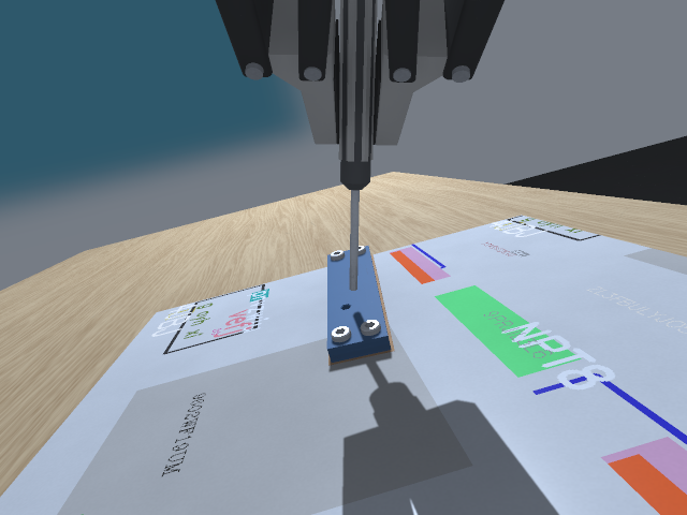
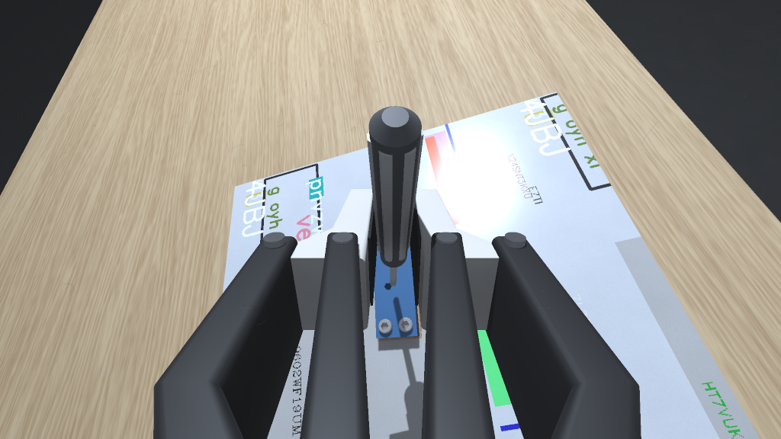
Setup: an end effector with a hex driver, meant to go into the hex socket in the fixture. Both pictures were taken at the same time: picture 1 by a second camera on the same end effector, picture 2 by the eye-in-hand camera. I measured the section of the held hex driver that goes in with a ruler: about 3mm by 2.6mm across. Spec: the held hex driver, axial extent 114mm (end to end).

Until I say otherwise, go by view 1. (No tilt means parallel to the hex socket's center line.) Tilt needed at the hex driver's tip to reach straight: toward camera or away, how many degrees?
Away, 5°

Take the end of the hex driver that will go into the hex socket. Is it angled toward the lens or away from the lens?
Toward the lens

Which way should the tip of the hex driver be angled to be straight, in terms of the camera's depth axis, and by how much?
Away from the camera, 5°

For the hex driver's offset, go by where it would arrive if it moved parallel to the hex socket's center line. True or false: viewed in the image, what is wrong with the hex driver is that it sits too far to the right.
True

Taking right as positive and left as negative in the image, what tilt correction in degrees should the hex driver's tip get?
15°

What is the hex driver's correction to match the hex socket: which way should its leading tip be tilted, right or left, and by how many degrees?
Right, 15 degrees

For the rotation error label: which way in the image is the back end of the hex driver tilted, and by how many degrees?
Right, 15°
